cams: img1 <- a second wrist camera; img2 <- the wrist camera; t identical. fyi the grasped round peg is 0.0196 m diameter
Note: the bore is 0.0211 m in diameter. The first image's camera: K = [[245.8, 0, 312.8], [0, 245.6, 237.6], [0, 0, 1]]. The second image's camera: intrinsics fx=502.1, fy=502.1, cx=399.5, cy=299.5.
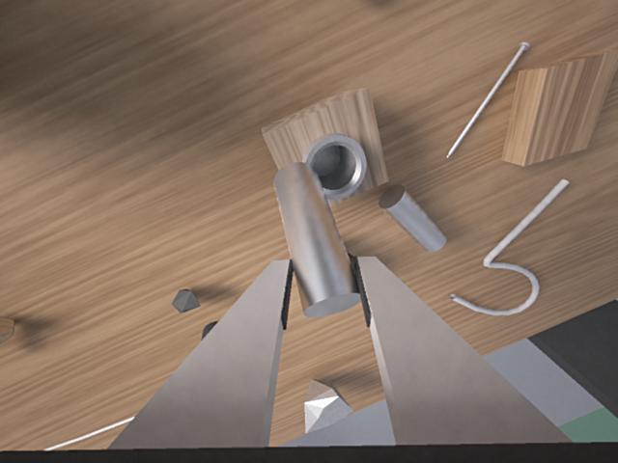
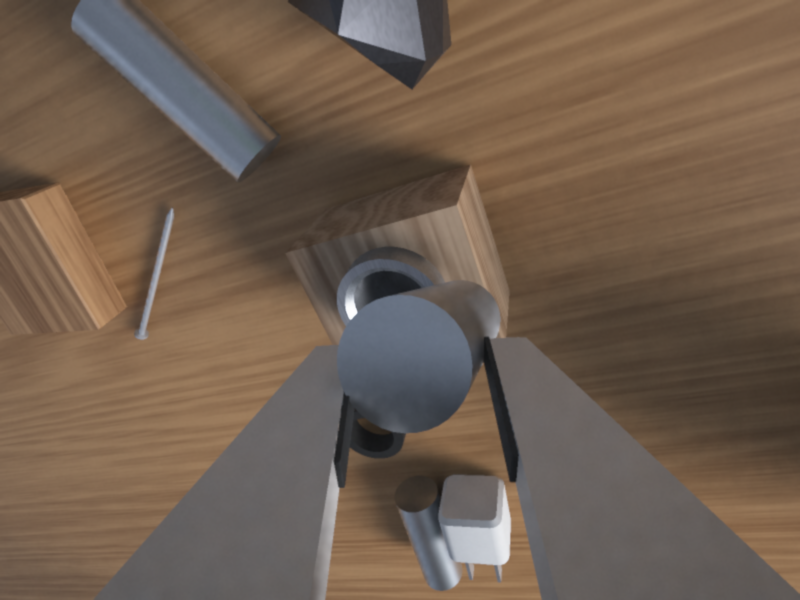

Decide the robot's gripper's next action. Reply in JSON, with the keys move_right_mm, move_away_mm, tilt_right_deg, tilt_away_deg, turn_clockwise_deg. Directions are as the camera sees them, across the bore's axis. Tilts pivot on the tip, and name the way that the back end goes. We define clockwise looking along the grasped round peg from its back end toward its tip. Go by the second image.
{"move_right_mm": -18.3, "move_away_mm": 7.1, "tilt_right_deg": 10, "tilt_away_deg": 25, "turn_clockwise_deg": 0}

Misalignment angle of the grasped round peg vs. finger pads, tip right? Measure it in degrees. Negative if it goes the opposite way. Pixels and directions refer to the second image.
13
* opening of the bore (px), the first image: x=336, y=169
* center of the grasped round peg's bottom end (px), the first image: x=295, y=180
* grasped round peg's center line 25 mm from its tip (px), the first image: x=309, y=225
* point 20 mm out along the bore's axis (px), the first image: x=350, y=182
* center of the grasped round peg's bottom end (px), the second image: x=460, y=319
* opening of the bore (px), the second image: x=389, y=308
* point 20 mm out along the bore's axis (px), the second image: x=369, y=353
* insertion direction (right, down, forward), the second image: [0.22, -0.52, 0.83]
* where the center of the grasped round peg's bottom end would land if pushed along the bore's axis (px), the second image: x=462, y=309
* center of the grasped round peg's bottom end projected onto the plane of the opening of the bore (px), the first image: x=294, y=177
